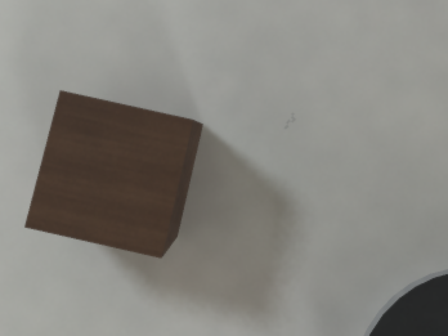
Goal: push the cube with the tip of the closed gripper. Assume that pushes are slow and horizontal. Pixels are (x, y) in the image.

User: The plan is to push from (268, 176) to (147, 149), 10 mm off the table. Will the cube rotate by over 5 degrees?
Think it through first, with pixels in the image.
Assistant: In the image, it goes mostly left.
The center of mass is at (124, 169). Projected to the push's height, it's at (129, 168).
The push's line passes above the center of mass.
Pushing left, above the center of mass, turns it counterclockwise.
Answer: Yes
